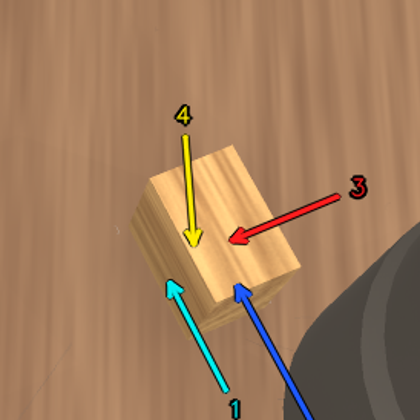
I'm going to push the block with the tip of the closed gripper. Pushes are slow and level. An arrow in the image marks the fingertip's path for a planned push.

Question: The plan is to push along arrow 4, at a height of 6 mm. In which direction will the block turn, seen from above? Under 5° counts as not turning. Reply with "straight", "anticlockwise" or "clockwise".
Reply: straight
